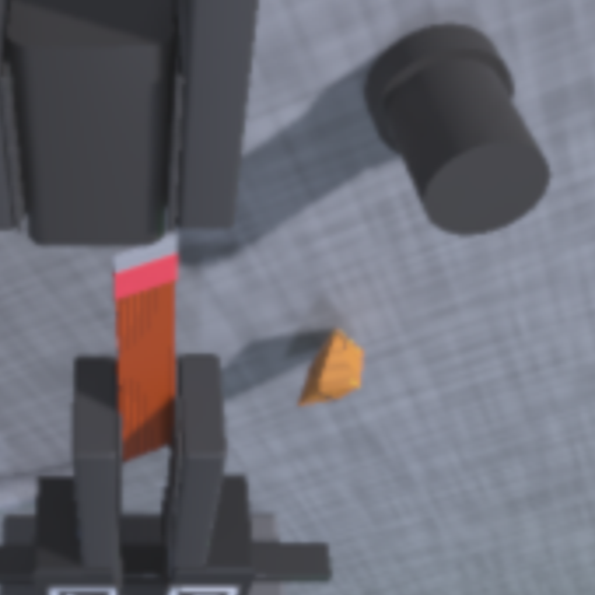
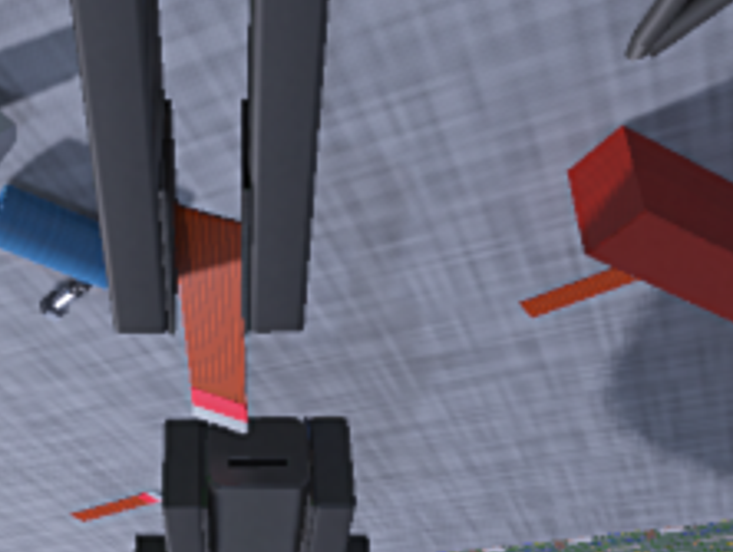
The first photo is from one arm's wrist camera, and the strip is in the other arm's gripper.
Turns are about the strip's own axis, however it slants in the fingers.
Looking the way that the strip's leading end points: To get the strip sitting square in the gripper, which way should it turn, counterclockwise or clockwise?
counterclockwise
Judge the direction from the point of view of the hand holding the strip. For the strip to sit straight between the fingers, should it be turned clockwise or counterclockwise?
counterclockwise
